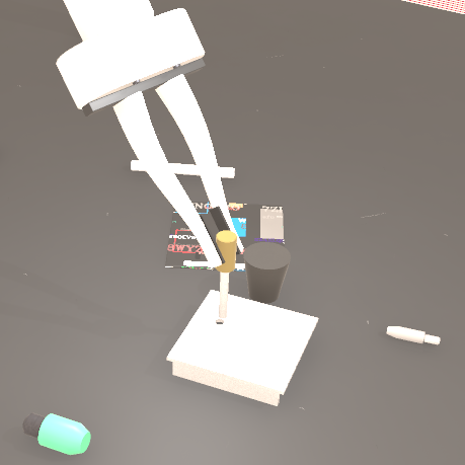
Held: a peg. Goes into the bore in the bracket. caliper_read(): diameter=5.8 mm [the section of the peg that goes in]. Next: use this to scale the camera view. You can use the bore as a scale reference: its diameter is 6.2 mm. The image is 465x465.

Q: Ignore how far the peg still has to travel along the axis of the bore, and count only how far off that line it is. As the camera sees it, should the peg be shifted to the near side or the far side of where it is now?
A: the near side
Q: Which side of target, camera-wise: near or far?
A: Far.
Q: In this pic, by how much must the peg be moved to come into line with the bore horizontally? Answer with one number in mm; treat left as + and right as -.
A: +2 mm
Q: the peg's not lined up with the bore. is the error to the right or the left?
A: to the right
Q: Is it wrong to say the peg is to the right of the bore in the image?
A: No
